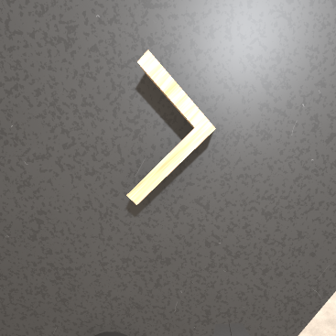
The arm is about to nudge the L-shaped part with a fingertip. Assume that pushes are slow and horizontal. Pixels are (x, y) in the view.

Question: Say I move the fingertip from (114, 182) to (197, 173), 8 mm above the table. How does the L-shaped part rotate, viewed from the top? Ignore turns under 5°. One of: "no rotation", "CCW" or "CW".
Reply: CCW
